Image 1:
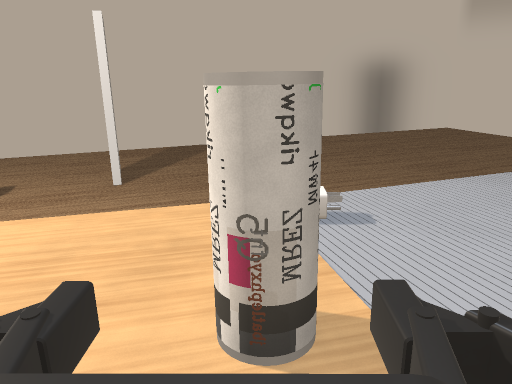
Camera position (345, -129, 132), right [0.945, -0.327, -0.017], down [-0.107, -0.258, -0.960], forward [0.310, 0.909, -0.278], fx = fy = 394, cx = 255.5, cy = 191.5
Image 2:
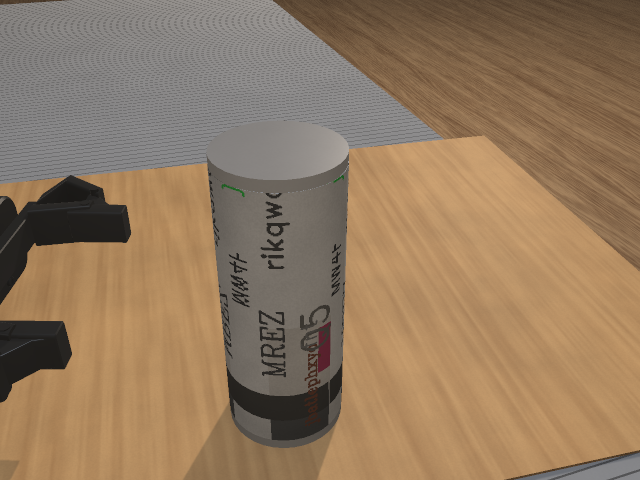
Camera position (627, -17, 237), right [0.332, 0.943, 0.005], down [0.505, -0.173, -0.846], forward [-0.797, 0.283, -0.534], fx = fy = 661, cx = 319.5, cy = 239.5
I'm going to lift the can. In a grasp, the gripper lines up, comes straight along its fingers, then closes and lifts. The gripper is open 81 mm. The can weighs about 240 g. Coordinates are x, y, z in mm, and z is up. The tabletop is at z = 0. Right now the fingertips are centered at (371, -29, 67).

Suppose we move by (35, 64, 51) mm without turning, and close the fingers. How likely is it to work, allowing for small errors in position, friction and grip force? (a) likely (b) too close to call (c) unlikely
b

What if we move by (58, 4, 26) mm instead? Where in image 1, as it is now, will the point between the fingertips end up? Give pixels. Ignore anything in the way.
(395, 195)

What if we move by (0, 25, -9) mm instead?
(215, 291)

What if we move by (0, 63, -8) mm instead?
(194, 247)

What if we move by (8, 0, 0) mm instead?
(260, 300)
